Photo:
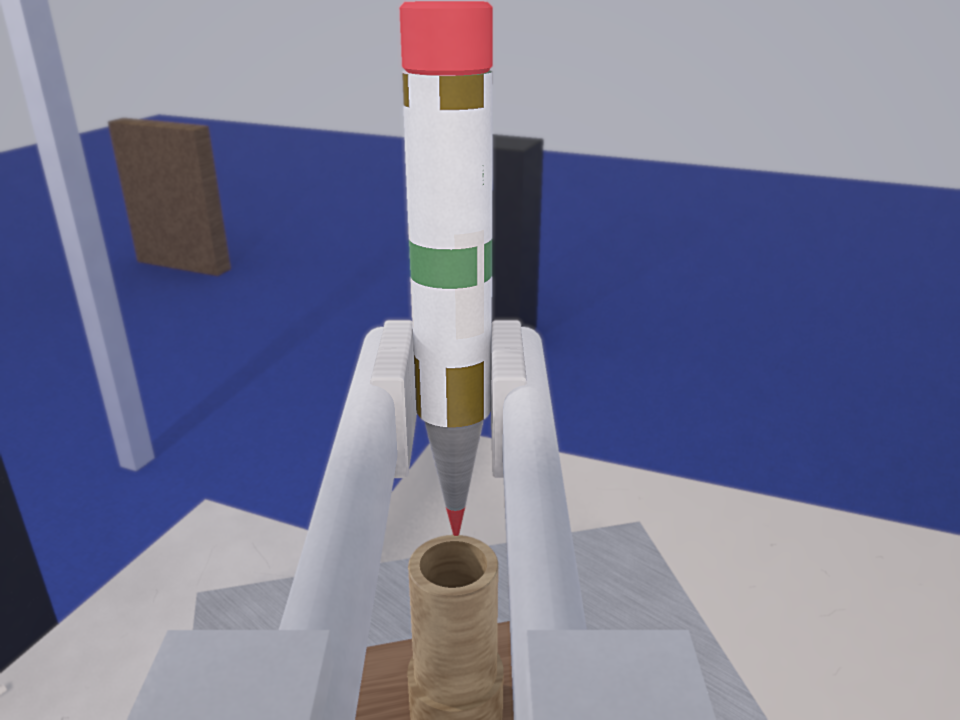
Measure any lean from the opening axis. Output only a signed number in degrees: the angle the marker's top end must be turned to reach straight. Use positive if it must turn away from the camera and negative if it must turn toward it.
-2

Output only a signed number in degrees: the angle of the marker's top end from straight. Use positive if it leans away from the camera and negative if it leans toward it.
2

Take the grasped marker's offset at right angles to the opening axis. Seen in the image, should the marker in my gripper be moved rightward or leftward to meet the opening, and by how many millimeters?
Leftward, 0.9 mm

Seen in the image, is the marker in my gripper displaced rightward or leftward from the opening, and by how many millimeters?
Rightward, 0.9 mm

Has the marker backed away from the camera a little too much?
No

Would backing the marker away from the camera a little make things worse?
No
